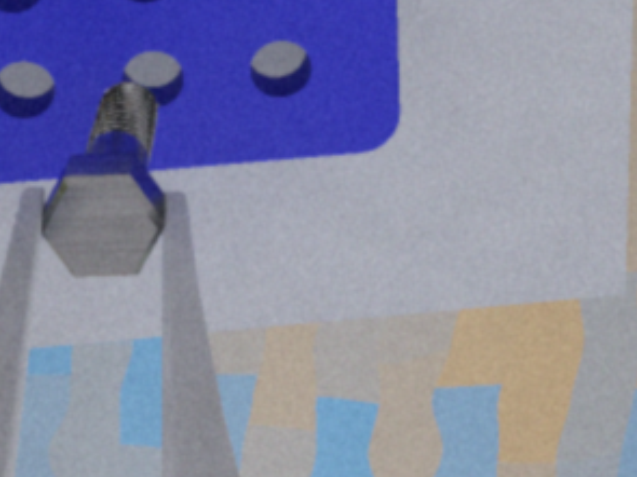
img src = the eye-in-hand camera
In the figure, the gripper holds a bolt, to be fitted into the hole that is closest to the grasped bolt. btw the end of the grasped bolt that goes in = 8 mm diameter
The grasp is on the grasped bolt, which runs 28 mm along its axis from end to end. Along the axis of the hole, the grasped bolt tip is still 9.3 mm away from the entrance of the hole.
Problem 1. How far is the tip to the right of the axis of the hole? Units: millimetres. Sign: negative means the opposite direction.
-3.2
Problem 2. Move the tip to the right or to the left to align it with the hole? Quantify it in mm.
right, 3.2 mm
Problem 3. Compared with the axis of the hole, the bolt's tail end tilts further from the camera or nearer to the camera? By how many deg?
nearer, 1 degree
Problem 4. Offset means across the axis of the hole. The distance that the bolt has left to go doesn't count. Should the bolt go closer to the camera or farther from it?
Farther
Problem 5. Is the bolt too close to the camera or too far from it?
Too close
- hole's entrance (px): (152, 79)
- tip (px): (129, 107)
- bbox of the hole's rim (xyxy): [121, 51, 183, 108]
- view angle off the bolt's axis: 29 degrees
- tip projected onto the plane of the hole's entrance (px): (129, 74)
